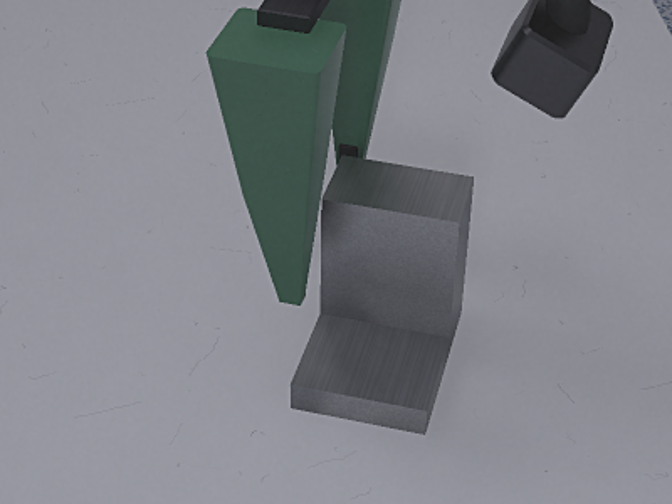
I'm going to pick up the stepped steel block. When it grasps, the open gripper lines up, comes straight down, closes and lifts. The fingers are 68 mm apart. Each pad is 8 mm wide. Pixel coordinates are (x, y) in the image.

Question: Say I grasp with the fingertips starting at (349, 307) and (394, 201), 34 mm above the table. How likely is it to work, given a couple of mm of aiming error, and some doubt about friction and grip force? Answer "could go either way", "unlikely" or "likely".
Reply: likely
